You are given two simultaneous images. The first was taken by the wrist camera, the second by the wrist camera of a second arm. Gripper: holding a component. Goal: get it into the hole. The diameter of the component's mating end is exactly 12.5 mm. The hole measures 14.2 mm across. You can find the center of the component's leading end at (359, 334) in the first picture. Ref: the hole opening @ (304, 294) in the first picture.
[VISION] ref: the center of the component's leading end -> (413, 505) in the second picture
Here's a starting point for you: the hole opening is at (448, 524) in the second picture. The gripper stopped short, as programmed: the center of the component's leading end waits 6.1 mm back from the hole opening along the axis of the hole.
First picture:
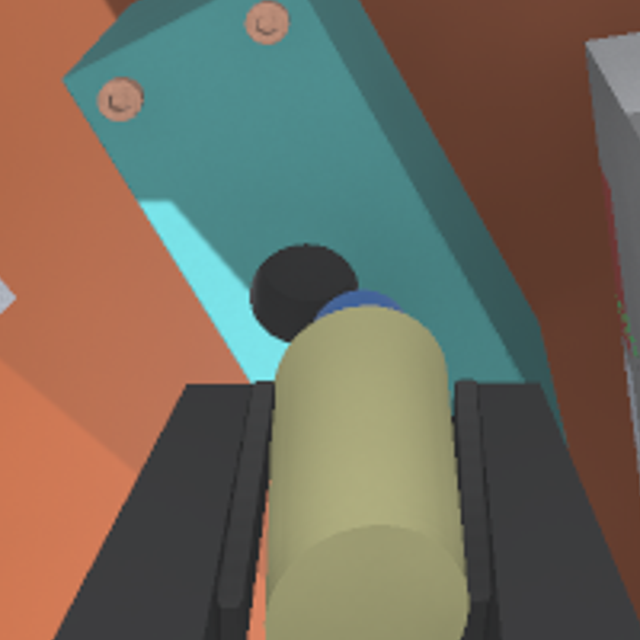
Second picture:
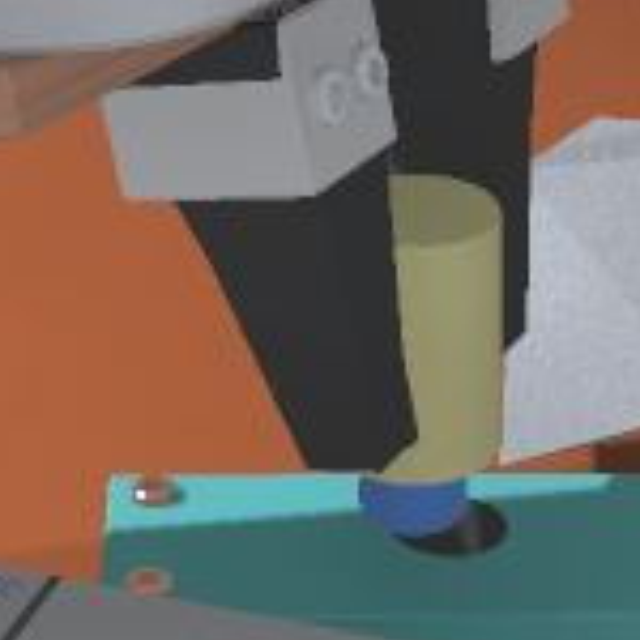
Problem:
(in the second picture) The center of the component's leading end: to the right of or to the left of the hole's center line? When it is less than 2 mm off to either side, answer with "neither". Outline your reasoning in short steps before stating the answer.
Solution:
Tip at (413, 505), hole at (448, 524)
Gap along the axis ≈ 6.1 mm
Pushed straight in, it lands at (411, 550)
Its miss has a component of 36.4 px left
Scale that way ≈ 8.46 px/mm
Offset = 36.4 / 8.46 = 4.3 mm
=> left
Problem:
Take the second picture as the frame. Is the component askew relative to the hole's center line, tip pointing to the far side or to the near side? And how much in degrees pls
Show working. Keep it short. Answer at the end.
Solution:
If it were straight, the component would be seen about 59° from end-on
It's seen about 56° from end-on
Its tail end leans 59 - 56 = 3° to the near side, so its tip points to the far side
=> far side, 3°
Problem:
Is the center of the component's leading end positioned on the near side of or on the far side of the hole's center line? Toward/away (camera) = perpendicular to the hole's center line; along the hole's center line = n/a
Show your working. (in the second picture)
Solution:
The second picture: tip at (413, 505), hole at (448, 524)
The first picture: tip at (359, 334), hole at (304, 294)
Let g be the gap along the axis, d the offset away from the second picture's camera, and s the offset to the right in the second picture
s ≈ -4.3 mm
In the second picture it looks 1.9 mm out along the axis: 0.85 g + 0.52 d + 0.01 s = 1.9
In the first picture it looks 7.5 mm across the axis (right is positive): -0.86 d - 0.51 s = 7.5
Solving: g = 6.1 mm, d = -6.2 mm
=> near side
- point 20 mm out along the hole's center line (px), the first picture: (287, 403)
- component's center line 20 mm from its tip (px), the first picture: (363, 455)
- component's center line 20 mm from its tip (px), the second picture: (416, 356)
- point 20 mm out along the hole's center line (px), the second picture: (457, 376)
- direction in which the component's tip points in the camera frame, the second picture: [-0.01, 0.88, 0.48]
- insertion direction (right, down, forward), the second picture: [-0.04, 0.90, 0.43]
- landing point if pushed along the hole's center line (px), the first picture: (361, 304)
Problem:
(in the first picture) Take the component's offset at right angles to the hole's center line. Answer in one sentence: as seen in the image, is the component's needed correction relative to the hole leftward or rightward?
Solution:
Its needed correction is leftward.
